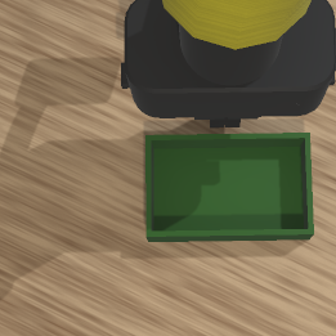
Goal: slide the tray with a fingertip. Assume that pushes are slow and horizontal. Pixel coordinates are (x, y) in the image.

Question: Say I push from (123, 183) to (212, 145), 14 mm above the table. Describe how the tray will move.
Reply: It slides, and turns clockwise by about 25° (seen from above).
